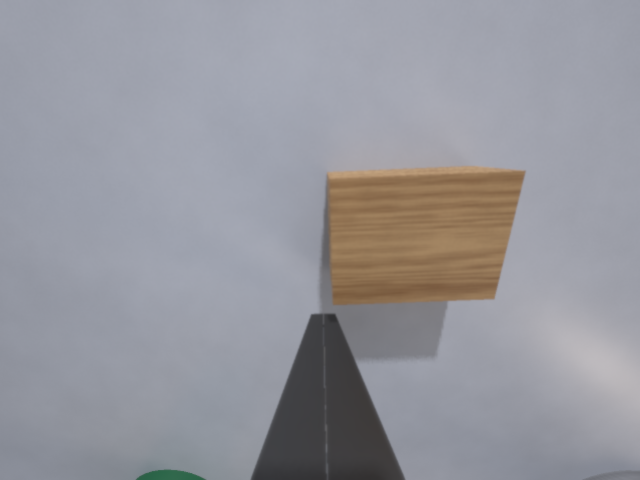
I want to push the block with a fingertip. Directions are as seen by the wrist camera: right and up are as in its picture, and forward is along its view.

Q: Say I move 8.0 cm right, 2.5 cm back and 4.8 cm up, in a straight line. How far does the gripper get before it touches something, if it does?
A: About 2.4 cm

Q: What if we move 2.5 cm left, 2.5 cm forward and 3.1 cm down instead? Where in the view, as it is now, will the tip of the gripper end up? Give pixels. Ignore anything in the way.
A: [278, 362]
